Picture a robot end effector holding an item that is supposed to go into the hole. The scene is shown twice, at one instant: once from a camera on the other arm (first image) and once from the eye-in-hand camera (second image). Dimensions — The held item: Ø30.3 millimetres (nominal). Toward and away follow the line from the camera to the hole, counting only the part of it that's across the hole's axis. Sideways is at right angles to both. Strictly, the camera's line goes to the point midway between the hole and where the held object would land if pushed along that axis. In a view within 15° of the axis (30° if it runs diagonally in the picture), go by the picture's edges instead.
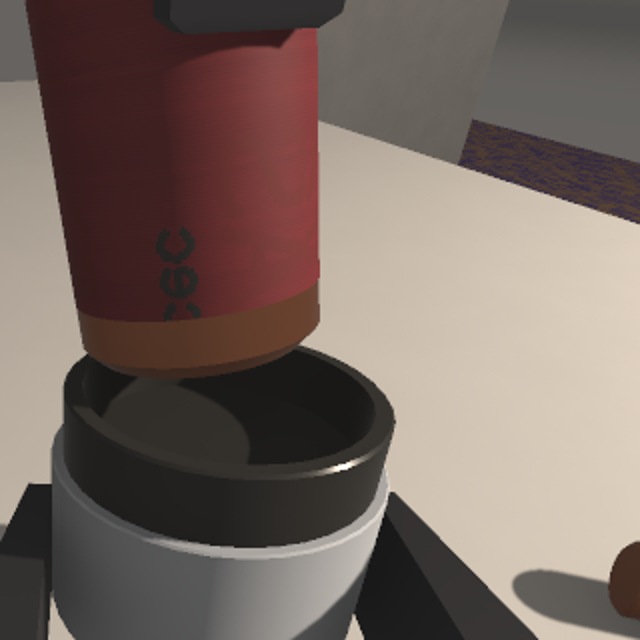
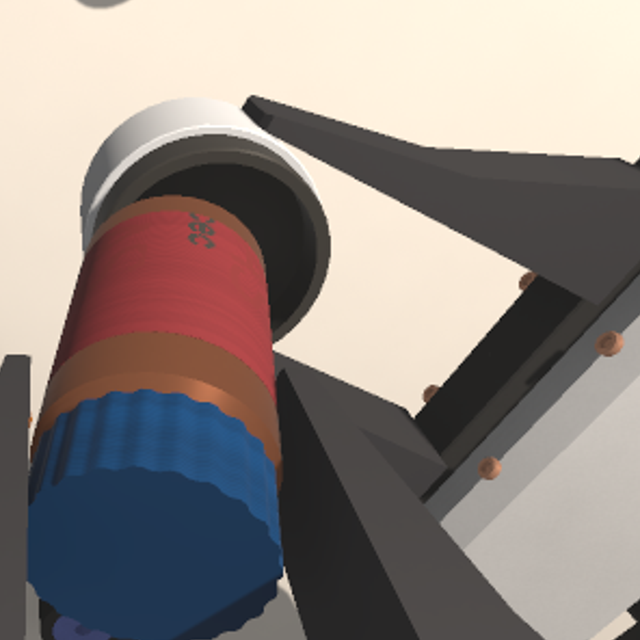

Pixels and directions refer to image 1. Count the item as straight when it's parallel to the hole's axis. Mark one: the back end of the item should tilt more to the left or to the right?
right

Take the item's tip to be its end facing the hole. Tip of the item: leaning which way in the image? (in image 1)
Right
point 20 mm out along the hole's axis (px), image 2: [233, 318]
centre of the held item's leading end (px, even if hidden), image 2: [172, 272]
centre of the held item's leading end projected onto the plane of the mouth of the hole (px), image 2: [169, 264]
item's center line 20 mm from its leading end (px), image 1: [184, 178]
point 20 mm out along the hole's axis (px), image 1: [249, 225]

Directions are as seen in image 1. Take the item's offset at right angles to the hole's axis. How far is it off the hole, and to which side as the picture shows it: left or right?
4.2 mm to the left

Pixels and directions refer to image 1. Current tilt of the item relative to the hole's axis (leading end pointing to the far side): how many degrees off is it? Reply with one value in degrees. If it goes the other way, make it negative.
-3

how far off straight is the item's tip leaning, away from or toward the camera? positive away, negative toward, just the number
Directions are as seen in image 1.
-3°
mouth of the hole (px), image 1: [226, 388]
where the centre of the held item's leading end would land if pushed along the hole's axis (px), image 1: [196, 366]
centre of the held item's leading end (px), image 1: [199, 341]
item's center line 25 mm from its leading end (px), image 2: [163, 360]

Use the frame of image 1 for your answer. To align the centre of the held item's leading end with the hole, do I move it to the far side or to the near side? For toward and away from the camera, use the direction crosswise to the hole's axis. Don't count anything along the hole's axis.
near side

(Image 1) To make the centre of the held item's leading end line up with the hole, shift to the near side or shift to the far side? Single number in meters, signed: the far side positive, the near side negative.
-0.0059
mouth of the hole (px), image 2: [210, 265]
